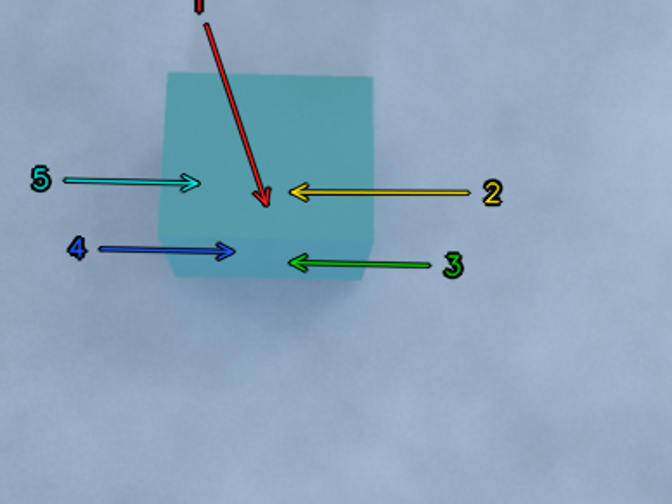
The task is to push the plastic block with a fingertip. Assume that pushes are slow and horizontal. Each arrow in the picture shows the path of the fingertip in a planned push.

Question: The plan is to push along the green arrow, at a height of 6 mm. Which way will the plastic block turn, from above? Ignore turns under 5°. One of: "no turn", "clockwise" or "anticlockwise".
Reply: clockwise
